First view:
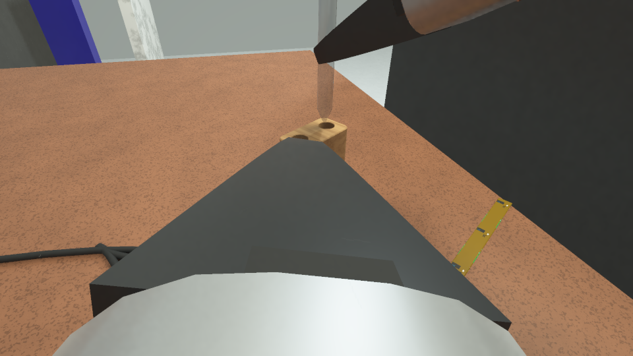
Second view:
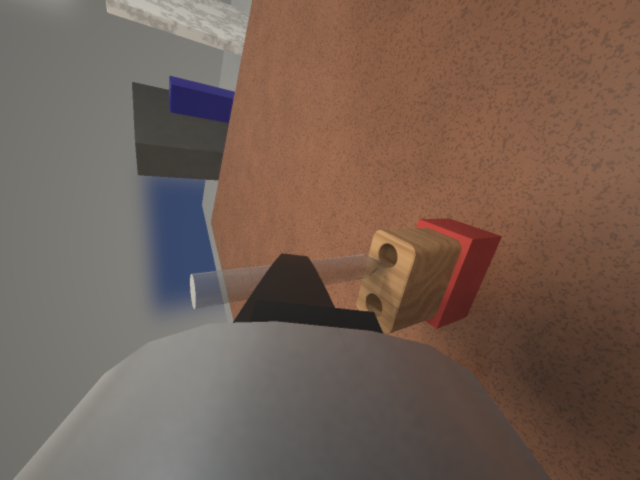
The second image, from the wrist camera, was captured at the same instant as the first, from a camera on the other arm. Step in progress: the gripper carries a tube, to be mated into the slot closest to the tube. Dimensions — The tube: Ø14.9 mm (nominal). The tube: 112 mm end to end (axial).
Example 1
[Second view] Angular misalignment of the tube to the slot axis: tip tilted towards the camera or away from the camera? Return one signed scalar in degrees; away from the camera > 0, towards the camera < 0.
0
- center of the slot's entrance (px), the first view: x=326, y=125
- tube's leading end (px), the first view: x=324, y=121
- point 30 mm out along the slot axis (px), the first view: x=327, y=96
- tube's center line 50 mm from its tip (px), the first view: x=325, y=70
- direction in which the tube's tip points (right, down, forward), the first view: [-0.02, 0.82, 0.57]
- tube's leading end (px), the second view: x=379, y=264
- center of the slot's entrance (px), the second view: x=387, y=255
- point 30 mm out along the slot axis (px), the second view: x=352, y=260
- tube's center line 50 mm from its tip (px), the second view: x=315, y=273
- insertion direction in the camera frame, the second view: [0.84, -0.06, 0.54]
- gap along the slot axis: 6.6 mm
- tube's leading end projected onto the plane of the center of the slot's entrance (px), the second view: x=386, y=263
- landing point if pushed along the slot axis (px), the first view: x=324, y=127
